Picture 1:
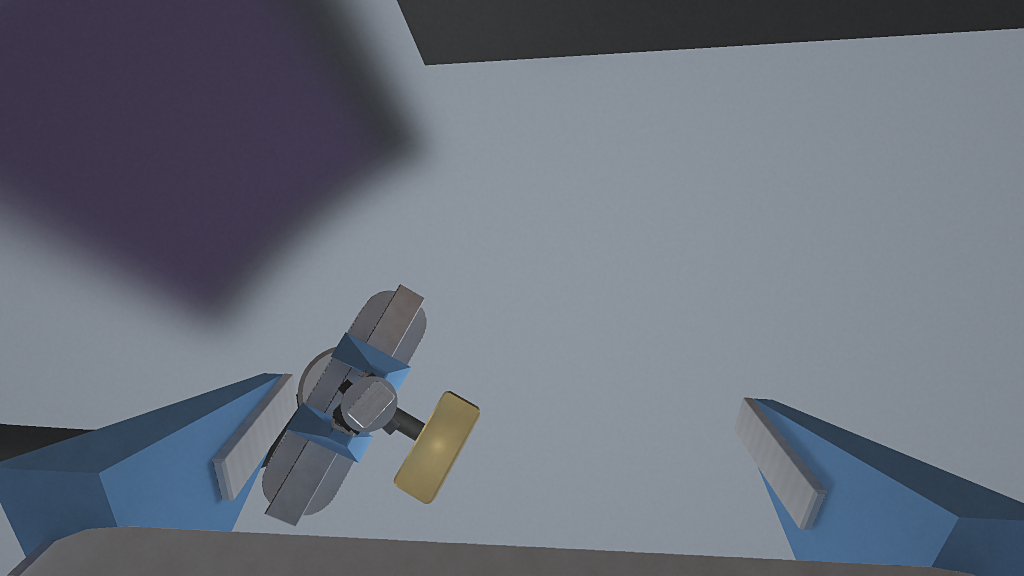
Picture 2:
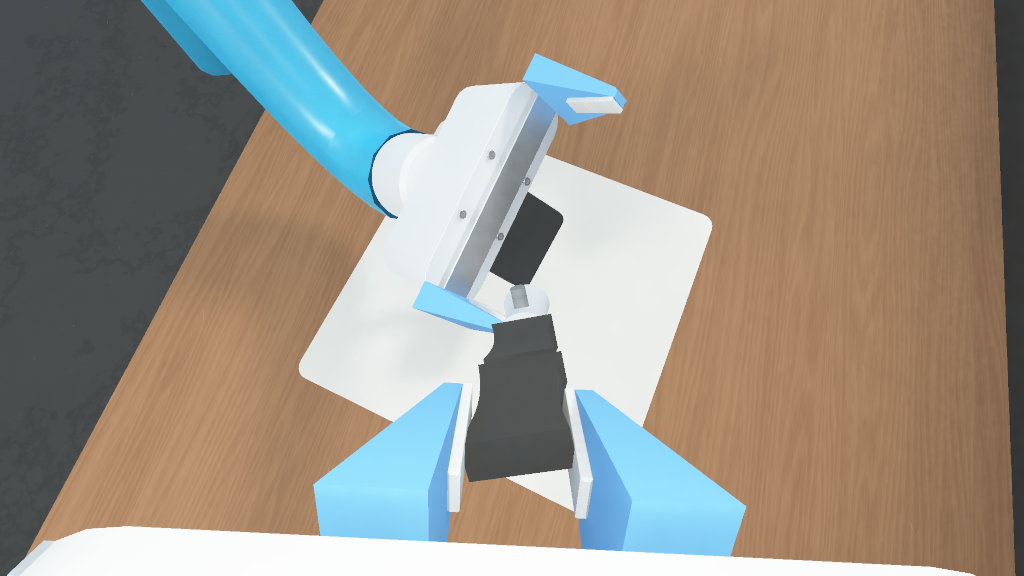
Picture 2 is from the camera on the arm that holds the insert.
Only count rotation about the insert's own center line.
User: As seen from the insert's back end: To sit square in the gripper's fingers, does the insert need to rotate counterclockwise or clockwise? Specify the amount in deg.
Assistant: clockwise, 15.3°

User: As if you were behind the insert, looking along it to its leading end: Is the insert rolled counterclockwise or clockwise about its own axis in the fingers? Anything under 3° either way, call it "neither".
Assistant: counterclockwise

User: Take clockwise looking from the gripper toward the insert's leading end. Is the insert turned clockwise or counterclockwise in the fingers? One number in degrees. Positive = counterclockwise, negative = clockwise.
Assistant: +15.3

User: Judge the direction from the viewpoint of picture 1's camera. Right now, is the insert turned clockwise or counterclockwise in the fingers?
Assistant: clockwise
